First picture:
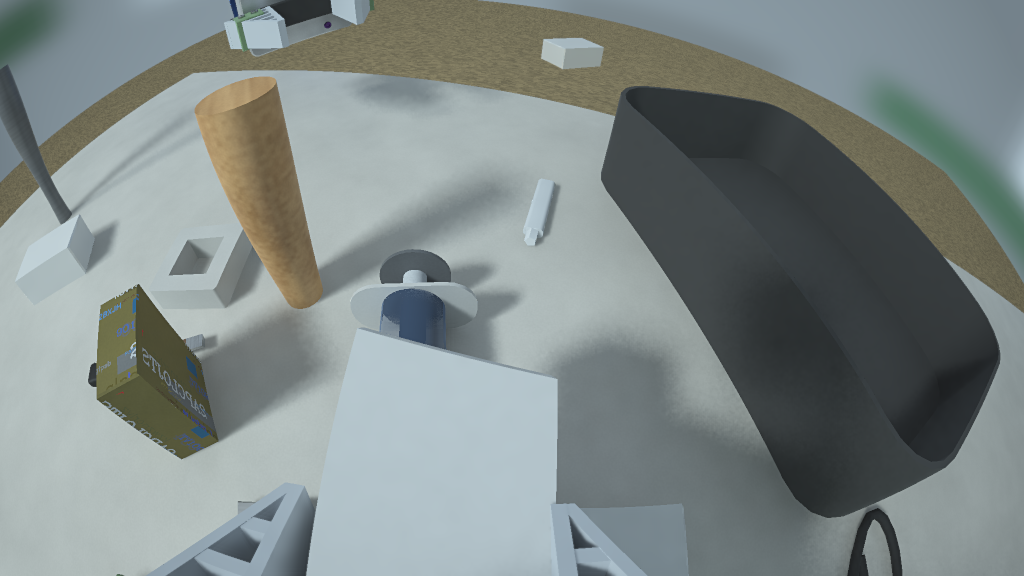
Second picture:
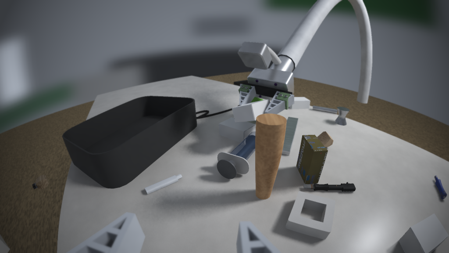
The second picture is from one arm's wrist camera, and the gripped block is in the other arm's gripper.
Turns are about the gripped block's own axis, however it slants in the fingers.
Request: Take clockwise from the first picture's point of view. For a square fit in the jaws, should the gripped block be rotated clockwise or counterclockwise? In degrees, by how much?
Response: Counterclockwise, 23°
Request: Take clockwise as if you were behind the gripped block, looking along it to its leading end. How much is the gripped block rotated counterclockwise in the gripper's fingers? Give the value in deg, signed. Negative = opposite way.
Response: -23
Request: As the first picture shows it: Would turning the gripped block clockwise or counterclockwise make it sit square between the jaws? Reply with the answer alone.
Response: Counterclockwise
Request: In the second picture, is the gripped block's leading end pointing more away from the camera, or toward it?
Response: Toward
